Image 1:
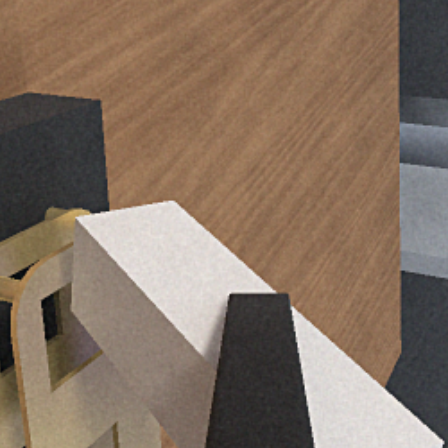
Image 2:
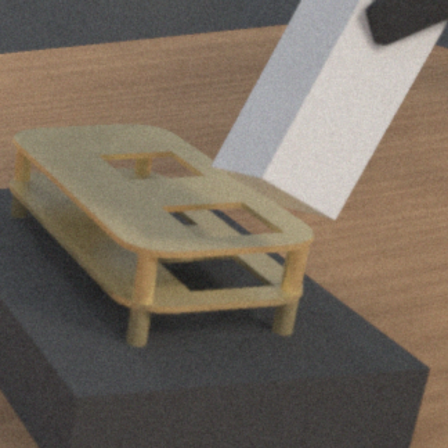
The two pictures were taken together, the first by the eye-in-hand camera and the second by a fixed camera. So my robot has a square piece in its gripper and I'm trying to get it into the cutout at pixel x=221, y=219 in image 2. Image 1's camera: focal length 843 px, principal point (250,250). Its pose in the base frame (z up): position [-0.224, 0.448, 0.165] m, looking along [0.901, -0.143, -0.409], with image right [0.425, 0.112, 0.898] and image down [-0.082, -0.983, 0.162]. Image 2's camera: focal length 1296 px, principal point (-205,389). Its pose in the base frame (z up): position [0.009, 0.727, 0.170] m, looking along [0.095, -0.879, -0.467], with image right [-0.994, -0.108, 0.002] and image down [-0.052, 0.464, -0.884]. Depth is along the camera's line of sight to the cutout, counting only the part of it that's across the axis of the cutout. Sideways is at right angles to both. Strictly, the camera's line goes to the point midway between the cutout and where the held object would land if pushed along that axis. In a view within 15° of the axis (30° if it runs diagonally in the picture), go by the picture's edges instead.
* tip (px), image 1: (122,255)
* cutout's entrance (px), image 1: (78,325)
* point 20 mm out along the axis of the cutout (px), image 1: (151,343)
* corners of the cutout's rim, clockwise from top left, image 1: (40,300), (103,261), (110,347), (51,393)
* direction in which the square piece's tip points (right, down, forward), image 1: [-0.56, -0.48, 0.68]
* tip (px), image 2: (271,192)
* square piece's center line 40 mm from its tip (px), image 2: (357,38)
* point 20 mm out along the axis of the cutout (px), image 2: (233,144)
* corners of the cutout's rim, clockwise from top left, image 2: (160,206), (242,201), (285,232), (199,237)
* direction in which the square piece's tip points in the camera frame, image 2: [-0.44, 0.88, 0.16]
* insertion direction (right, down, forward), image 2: [0.00, 0.88, 0.47]
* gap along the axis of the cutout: 1.42 cm
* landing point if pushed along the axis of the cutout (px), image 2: (261,248)
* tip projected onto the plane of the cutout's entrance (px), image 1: (68,244)
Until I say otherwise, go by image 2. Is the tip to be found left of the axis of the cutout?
no
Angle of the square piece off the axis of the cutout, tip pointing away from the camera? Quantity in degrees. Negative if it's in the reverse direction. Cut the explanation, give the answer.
-25
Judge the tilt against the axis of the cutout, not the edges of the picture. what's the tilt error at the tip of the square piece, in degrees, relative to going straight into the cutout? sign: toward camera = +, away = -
+25°
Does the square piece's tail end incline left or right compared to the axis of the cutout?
right
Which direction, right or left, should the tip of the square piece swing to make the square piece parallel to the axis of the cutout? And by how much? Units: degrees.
right, 19°
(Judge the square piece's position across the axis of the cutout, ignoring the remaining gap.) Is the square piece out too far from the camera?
No
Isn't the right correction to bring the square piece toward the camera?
No
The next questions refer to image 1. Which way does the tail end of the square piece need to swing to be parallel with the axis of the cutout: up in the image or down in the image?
up
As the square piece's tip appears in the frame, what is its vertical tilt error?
Tip tilted up
